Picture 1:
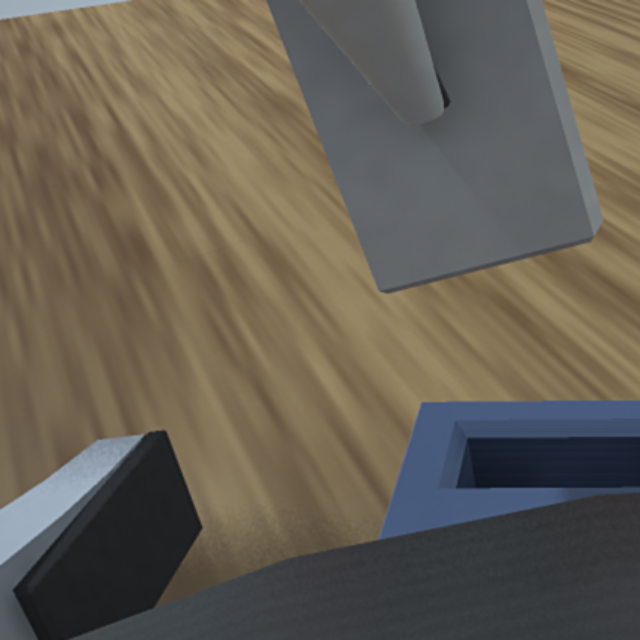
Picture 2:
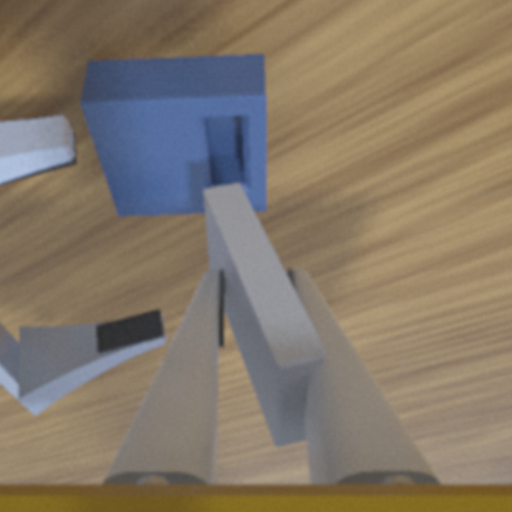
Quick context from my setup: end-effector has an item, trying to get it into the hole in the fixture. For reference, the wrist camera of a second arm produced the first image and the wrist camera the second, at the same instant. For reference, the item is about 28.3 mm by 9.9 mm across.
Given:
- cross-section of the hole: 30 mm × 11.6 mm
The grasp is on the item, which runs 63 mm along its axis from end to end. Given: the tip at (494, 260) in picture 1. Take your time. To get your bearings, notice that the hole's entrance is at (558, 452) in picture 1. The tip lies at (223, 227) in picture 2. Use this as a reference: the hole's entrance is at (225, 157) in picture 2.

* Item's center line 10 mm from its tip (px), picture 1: (469, 183)
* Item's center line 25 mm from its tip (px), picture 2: (248, 285)
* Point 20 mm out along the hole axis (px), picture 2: (225, 206)
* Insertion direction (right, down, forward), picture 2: [0.00, -0.85, 0.52]
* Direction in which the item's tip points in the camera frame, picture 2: [-0.26, -0.65, 0.71]
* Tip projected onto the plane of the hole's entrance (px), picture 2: (224, 143)
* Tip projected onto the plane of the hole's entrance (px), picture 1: (518, 452)

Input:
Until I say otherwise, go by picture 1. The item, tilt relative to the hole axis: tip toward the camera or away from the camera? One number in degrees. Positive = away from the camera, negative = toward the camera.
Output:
-18

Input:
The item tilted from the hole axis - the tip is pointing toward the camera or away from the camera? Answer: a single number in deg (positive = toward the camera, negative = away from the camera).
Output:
18

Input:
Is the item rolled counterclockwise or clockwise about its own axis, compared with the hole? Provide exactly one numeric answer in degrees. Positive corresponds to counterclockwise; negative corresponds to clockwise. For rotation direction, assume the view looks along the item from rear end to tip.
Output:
-3

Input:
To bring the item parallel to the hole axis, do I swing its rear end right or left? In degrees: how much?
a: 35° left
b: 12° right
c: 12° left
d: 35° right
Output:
b

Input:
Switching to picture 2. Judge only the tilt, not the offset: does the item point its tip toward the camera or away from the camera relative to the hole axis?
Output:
Away
